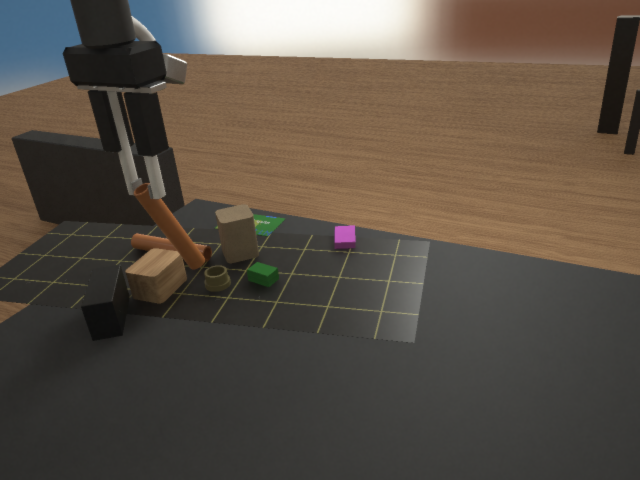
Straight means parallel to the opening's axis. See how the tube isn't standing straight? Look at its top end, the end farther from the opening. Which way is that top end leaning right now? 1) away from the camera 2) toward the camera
2
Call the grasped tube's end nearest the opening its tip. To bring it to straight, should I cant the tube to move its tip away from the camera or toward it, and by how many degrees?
Tip toward the camera, 7°
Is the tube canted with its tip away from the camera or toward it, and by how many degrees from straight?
Tip away from the camera, 7°
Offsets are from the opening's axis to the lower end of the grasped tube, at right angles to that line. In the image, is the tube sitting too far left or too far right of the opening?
Left
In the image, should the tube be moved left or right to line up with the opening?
Right
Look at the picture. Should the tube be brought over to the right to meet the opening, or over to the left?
right
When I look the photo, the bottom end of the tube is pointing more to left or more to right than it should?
right
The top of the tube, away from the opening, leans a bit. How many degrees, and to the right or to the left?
20° to the left
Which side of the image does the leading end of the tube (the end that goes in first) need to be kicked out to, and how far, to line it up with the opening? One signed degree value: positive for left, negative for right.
20°
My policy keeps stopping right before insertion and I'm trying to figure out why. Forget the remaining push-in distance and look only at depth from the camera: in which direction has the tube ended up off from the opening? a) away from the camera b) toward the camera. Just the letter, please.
a
